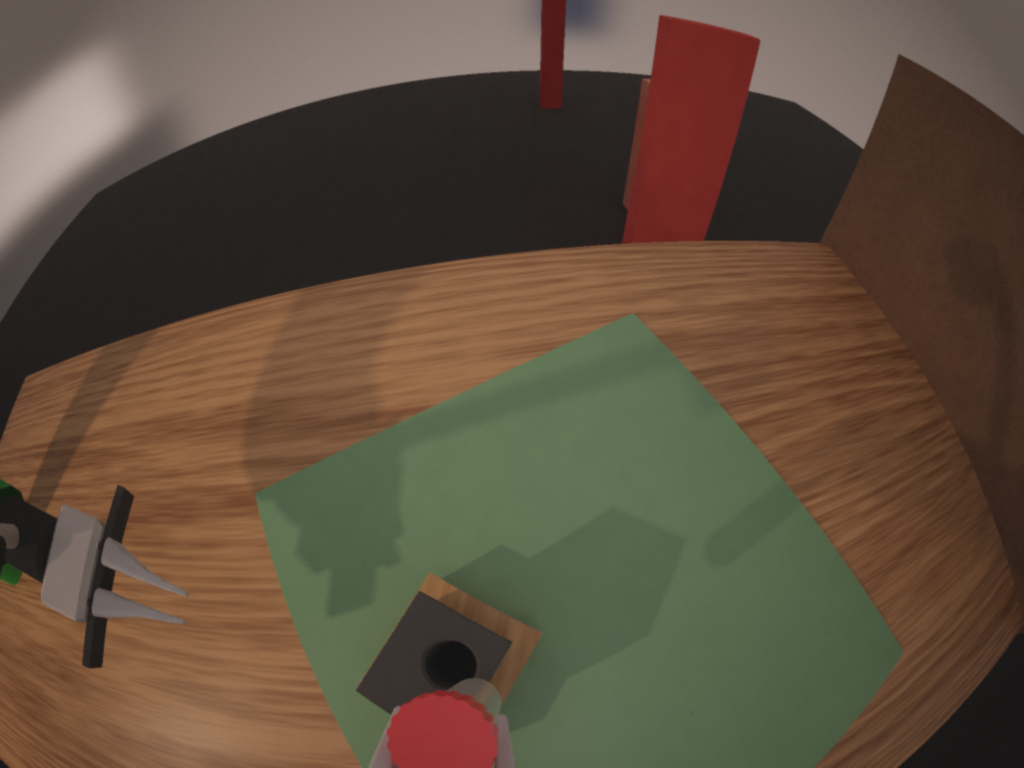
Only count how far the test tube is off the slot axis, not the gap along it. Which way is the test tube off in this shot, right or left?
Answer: It's off to the right.
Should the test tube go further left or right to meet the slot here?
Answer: left
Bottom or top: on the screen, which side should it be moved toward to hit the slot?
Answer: top
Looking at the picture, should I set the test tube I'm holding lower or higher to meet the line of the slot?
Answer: higher
